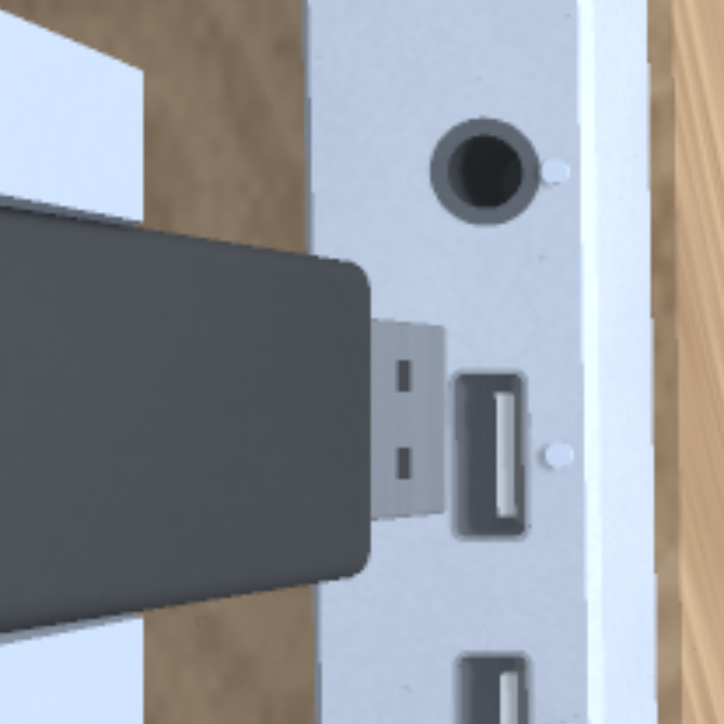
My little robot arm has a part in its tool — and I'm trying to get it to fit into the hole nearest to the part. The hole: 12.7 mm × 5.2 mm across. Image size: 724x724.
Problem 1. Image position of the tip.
(412, 419)
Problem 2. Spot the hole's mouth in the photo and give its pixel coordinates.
(489, 455)
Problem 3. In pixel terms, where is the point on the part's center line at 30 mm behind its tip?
(109, 419)
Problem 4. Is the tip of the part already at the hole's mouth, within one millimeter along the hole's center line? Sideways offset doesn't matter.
no
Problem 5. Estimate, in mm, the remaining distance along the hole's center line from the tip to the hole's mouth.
28.0 mm
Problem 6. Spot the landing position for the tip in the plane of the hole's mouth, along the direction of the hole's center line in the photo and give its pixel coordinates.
(565, 409)
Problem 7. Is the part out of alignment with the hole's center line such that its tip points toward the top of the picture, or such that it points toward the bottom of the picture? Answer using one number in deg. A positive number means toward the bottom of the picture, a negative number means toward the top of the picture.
2
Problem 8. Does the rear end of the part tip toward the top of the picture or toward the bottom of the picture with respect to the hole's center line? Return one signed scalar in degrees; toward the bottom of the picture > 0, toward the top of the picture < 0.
-2
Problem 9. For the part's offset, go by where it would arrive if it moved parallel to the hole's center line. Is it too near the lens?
Yes
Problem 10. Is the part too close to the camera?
Yes.
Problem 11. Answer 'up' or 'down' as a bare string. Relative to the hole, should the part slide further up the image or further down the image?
down
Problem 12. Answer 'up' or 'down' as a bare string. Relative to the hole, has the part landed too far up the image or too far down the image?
up
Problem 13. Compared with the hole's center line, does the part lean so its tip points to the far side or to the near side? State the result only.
near side
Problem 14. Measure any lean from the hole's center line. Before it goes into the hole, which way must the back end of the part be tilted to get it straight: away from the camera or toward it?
The back end must be tilted 3° toward the camera.
